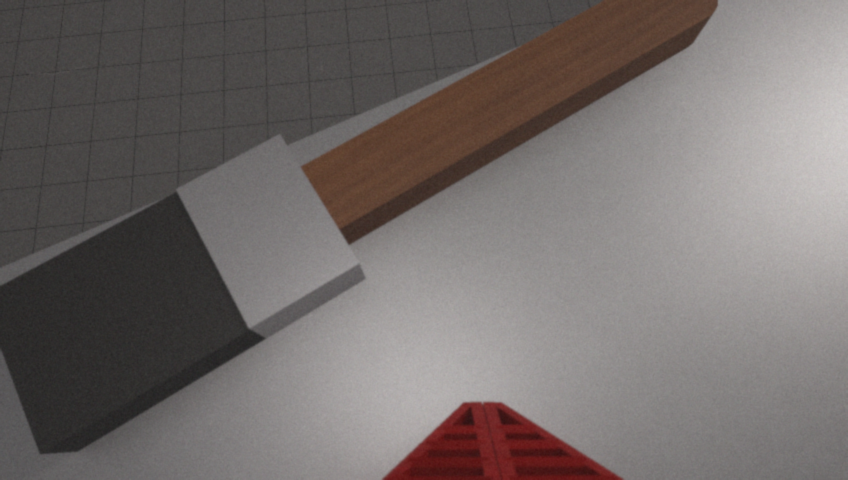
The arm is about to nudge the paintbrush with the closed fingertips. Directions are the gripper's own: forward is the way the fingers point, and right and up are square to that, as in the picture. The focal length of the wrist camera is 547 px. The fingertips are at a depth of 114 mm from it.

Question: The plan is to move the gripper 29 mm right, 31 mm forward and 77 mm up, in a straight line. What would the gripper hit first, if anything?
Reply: Nothing

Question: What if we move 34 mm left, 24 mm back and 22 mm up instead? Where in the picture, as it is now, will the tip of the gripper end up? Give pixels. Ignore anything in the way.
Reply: (278, 382)
